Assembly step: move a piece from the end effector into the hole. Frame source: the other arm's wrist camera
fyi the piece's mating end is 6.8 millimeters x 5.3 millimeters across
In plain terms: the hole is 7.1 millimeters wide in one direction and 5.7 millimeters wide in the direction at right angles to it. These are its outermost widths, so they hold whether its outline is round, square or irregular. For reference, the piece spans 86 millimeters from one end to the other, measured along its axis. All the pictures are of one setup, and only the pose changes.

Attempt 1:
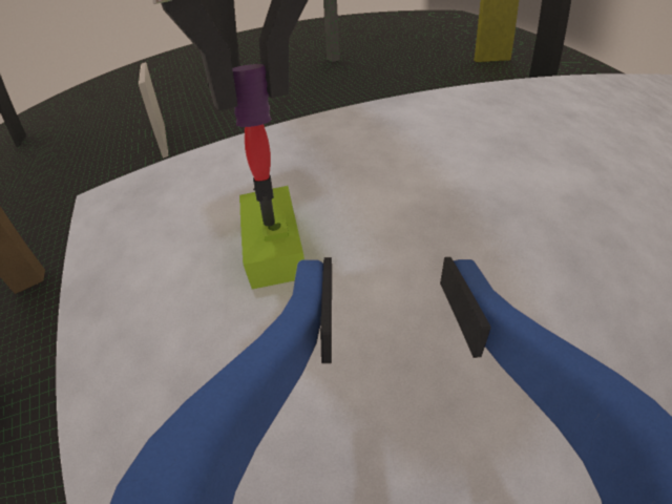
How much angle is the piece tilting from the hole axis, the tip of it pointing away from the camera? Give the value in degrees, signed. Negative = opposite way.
-3
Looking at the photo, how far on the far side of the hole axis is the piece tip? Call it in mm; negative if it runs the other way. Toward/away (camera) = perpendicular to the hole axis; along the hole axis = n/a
1.4
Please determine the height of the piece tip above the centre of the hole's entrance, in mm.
2.0

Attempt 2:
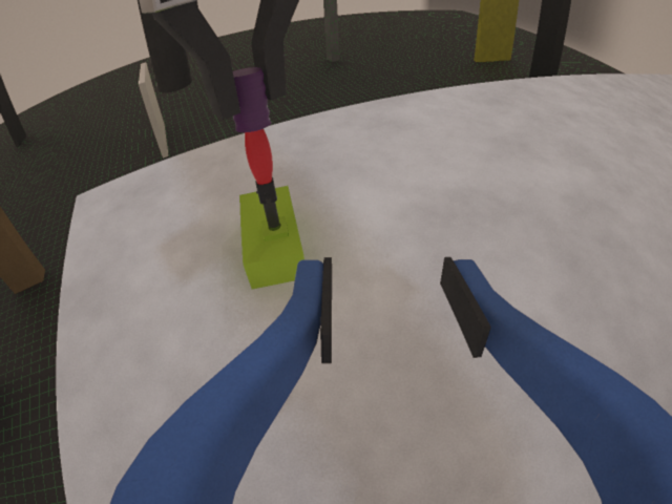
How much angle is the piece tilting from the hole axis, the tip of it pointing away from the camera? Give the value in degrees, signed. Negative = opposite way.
0
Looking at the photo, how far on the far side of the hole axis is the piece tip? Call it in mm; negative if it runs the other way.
0.0
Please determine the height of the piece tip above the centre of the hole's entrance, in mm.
1.6

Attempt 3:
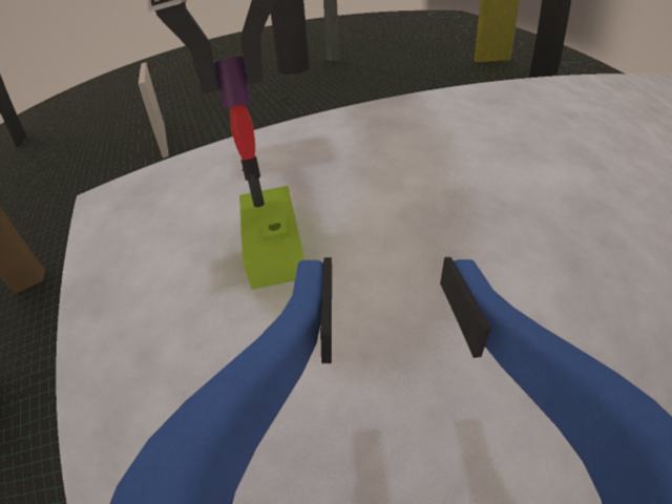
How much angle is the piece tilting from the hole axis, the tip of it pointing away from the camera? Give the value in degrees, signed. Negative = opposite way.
-18
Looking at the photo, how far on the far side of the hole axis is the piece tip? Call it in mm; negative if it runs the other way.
19.2
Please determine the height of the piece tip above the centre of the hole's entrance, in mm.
1.9

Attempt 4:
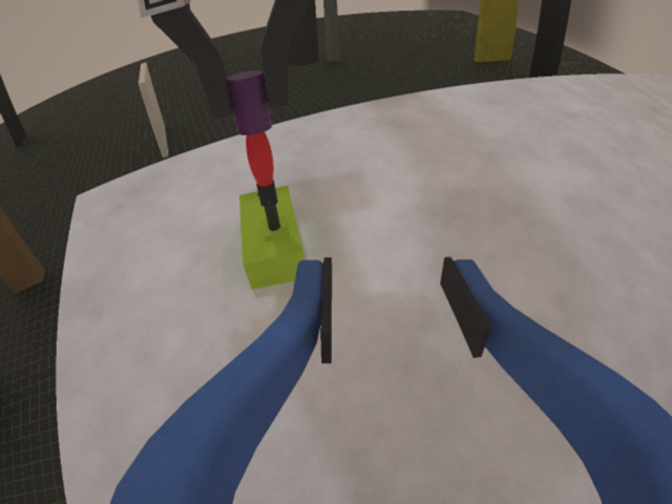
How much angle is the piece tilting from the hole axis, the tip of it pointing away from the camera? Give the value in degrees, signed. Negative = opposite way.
0
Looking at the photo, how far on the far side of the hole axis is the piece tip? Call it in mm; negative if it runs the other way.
0.0
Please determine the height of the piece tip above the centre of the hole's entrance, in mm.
0.1

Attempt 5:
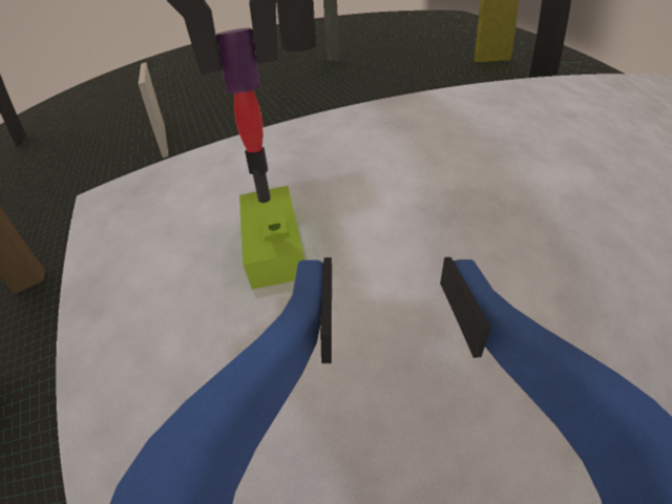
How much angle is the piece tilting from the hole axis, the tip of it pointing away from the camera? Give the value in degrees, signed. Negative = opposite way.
-3
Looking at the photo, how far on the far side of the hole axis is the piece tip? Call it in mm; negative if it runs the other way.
-0.6
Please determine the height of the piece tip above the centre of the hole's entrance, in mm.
19.8

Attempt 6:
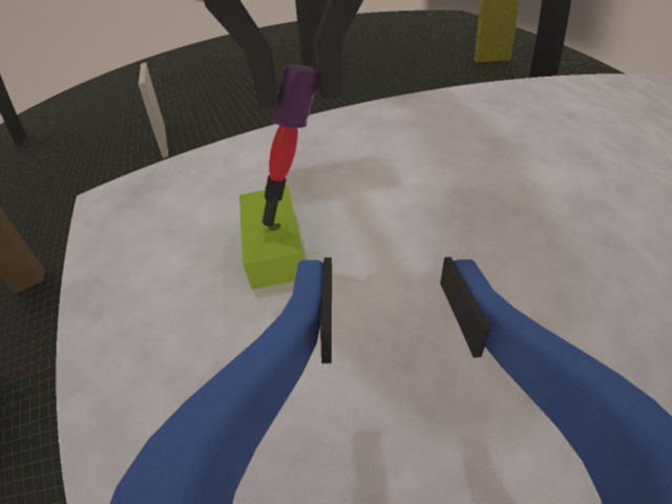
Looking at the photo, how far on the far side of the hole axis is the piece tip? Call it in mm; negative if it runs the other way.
-0.3
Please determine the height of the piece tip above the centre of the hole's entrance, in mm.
3.7

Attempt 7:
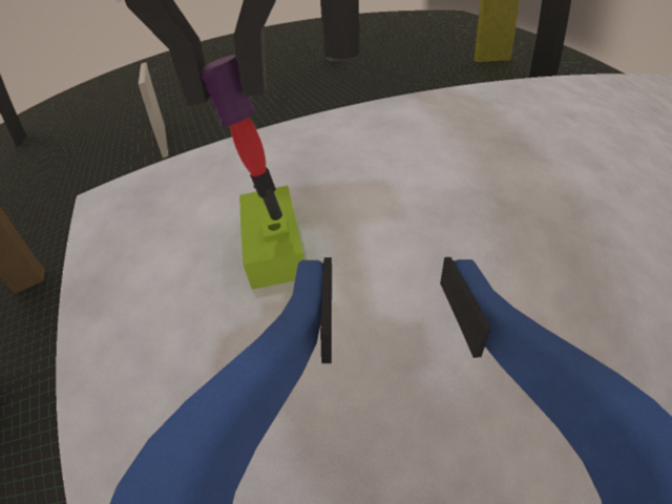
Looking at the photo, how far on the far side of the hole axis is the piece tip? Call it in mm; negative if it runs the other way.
-4.2
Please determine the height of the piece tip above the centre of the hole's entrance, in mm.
10.0

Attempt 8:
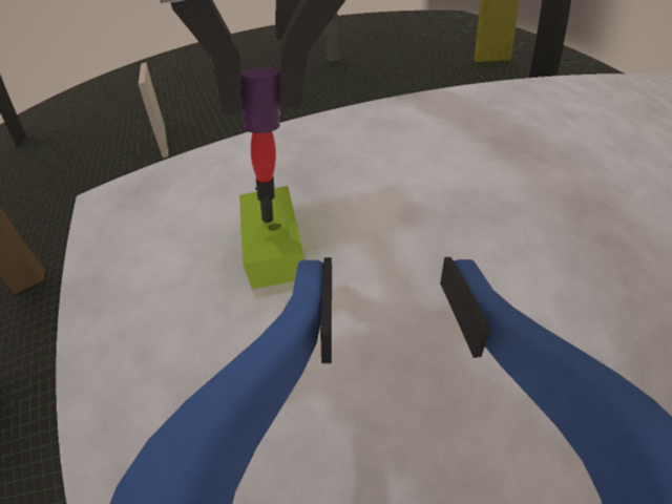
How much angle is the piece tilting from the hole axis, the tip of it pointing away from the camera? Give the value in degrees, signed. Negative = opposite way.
7
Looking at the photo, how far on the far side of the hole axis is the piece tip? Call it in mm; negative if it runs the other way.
4.3
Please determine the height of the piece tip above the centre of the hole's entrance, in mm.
2.8
